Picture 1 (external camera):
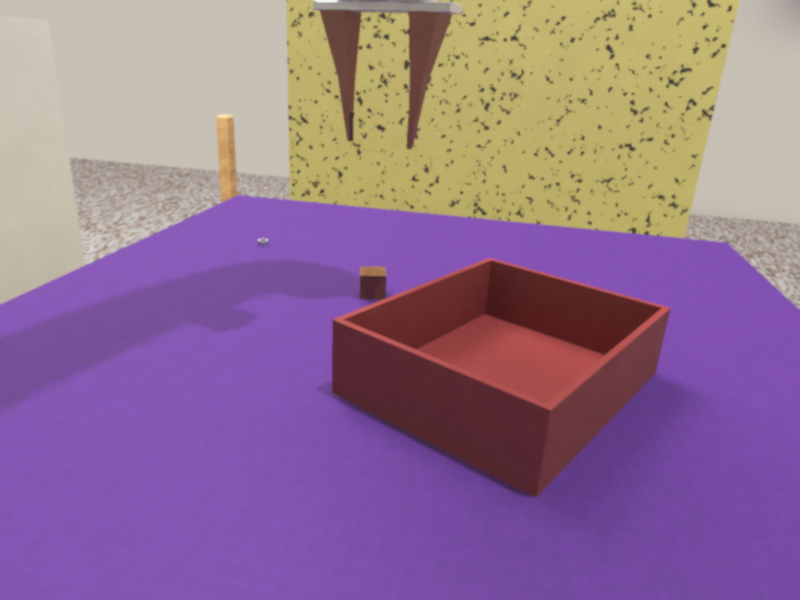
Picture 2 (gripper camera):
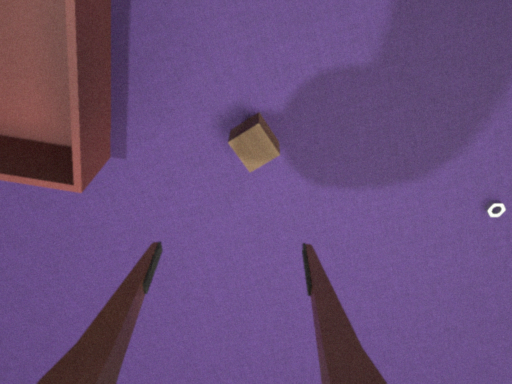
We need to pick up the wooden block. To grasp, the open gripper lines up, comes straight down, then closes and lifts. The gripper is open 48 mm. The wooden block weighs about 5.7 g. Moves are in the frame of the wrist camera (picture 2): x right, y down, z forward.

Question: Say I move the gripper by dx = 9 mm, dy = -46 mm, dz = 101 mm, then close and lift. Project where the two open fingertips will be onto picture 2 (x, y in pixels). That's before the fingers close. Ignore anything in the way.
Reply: (216, 145) and (297, 145)

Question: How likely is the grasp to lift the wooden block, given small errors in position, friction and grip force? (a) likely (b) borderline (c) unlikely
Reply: a
